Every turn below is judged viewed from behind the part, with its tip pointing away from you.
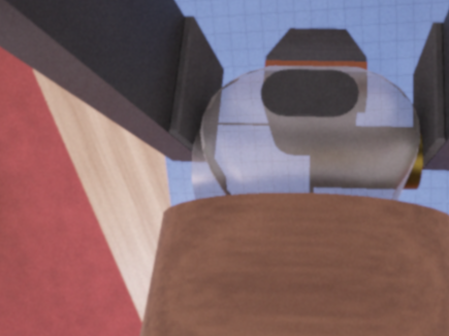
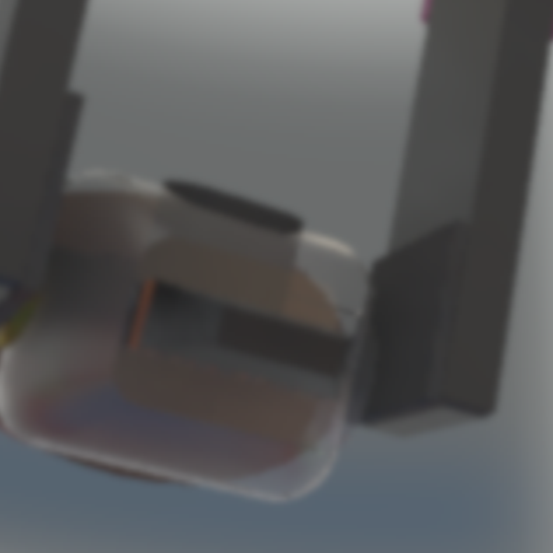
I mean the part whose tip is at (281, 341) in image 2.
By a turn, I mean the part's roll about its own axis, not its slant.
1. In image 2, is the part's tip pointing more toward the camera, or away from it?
Toward
